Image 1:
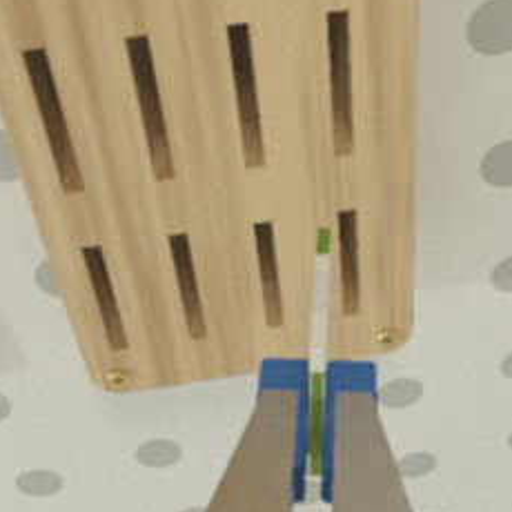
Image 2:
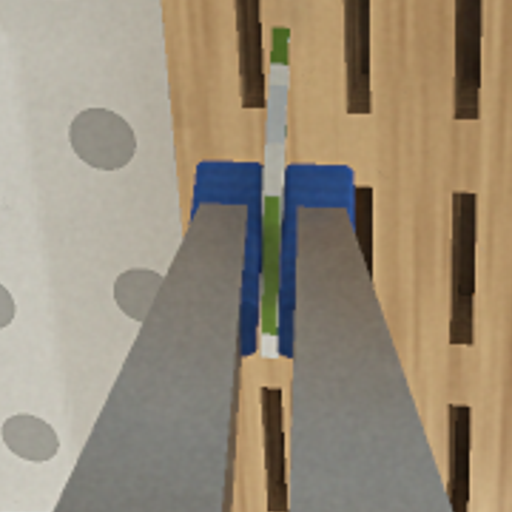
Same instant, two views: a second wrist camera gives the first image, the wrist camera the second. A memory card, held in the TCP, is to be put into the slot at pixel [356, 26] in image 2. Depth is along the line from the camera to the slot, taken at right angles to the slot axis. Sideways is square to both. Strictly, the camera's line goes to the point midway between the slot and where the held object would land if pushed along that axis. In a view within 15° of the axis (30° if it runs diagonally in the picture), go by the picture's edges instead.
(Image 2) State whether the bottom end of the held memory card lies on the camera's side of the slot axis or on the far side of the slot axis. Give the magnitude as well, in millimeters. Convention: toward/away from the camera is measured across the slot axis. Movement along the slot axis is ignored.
Far side, 9 mm
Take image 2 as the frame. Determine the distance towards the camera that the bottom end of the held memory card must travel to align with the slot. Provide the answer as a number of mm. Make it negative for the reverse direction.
+9
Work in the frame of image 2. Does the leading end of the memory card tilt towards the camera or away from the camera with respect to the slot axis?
Towards
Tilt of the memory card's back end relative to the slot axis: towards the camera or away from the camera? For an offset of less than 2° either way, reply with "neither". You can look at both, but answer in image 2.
Away
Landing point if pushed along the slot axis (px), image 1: (311, 243)
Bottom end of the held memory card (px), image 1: (322, 290)
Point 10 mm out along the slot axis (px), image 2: (343, 57)
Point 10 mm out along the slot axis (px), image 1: (276, 316)
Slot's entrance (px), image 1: (269, 277)
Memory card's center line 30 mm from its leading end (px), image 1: (316, 407)
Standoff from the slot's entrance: 12 mm
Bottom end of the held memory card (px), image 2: (279, 108)
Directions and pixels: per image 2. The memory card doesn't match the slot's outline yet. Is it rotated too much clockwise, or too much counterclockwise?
It's rotated too much clockwise.
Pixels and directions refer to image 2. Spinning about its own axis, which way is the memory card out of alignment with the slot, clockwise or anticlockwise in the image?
It's out clockwise.
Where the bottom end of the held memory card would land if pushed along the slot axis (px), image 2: (297, 68)
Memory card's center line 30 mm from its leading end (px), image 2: (271, 268)
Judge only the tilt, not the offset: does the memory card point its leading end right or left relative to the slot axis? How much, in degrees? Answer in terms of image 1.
Right, 9°
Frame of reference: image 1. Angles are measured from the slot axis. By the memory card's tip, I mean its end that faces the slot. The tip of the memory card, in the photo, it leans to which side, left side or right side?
right
